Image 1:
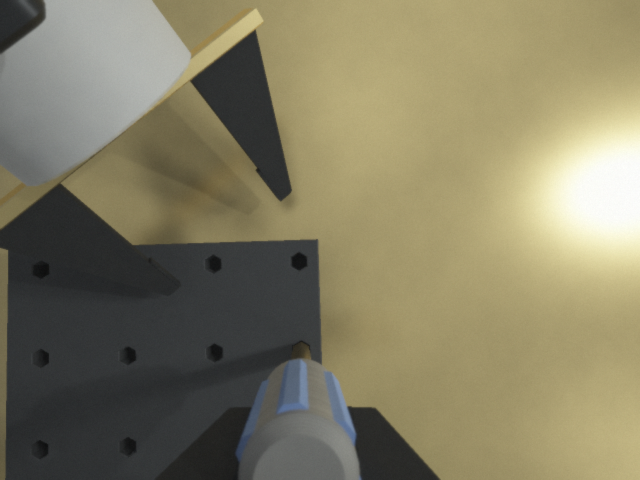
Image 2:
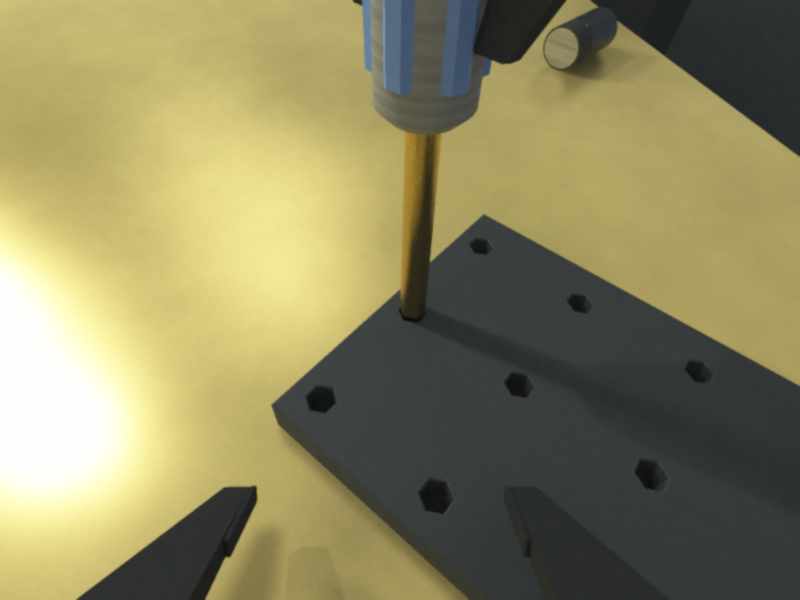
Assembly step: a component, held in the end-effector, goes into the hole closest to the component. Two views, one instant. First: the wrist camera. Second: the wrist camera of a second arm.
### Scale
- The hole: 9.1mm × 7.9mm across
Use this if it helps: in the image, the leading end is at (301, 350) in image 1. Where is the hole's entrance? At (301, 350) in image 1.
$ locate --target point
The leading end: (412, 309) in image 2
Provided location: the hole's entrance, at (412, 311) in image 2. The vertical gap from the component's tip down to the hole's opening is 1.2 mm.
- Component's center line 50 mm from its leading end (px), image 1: (300, 377)
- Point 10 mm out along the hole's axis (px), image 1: (300, 354)
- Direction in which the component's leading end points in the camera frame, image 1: [-0.04, 0.07, 1.00]
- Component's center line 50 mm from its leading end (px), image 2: (420, 185)
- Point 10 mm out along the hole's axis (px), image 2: (415, 292)
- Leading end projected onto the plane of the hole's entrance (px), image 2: (412, 312)
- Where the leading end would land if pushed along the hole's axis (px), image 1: (301, 350)
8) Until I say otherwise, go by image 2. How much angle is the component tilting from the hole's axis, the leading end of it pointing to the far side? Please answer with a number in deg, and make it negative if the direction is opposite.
-1
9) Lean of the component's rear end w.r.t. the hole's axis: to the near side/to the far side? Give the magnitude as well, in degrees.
Far side, 1°
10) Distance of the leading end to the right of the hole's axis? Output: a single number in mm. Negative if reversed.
0
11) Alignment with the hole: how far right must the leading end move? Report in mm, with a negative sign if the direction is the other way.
0
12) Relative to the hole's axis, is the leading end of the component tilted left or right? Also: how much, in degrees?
Right, 2°
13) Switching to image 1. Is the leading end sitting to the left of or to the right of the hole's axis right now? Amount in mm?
0 mm
